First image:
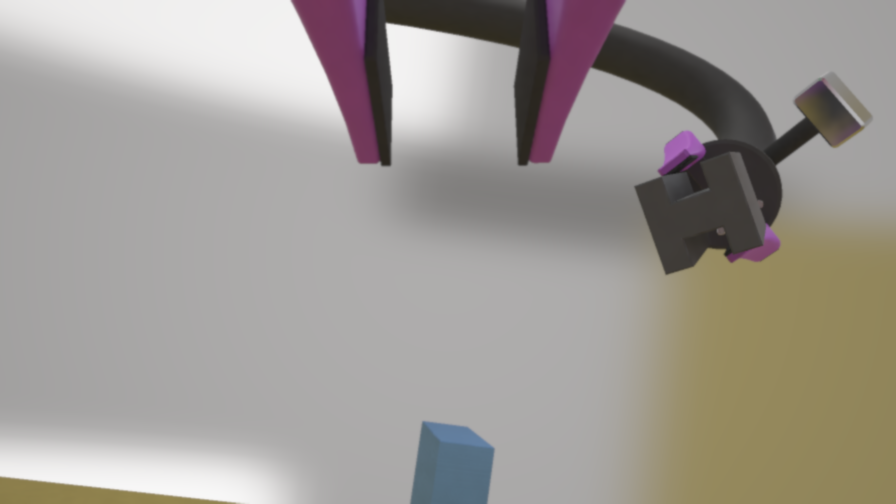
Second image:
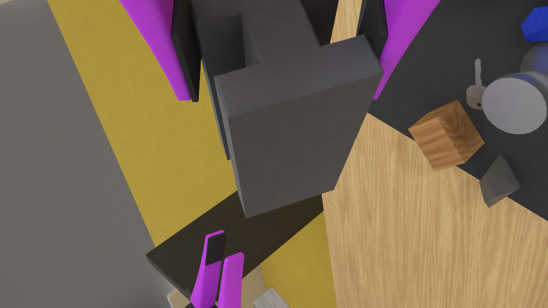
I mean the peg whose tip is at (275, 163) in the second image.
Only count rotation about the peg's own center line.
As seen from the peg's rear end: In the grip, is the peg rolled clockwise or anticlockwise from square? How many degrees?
Anticlockwise, 18 degrees

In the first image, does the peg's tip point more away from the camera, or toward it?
Toward
